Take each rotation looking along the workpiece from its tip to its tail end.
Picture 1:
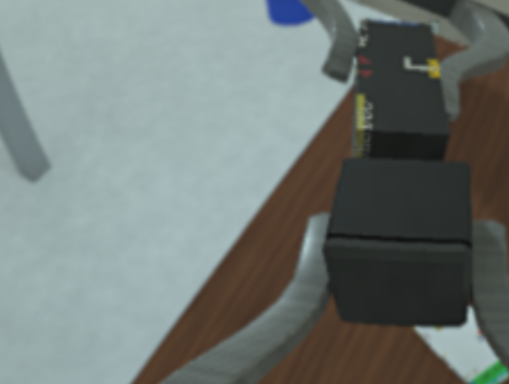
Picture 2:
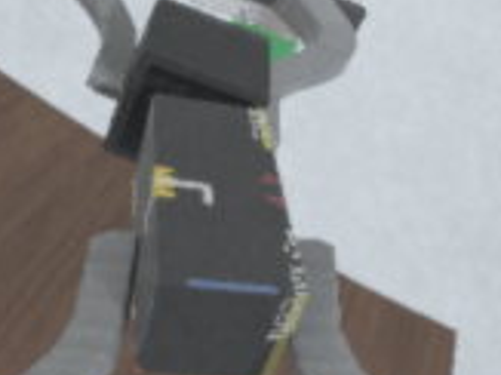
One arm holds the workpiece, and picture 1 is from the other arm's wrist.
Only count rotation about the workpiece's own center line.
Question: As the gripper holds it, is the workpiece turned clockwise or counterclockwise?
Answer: counterclockwise
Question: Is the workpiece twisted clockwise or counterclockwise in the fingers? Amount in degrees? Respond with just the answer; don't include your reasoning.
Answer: counterclockwise, 14°
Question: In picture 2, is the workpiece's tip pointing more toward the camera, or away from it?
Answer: away
